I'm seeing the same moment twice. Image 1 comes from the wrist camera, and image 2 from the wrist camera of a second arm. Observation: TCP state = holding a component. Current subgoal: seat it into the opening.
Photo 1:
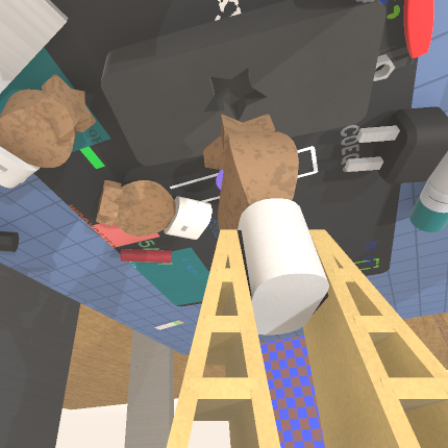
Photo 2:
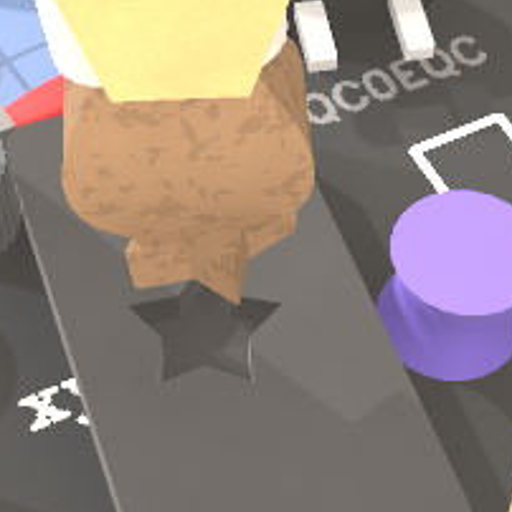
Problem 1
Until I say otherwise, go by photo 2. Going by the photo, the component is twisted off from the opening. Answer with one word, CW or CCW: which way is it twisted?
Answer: CW
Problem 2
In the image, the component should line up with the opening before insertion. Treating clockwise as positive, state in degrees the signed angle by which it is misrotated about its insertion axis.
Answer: +16°
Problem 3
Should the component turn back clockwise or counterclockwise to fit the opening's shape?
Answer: counterclockwise
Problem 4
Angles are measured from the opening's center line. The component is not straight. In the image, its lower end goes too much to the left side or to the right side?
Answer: right
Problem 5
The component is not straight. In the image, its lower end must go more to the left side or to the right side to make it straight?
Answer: left
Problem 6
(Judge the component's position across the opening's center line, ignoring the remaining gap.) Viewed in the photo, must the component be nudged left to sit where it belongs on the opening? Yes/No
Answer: Yes
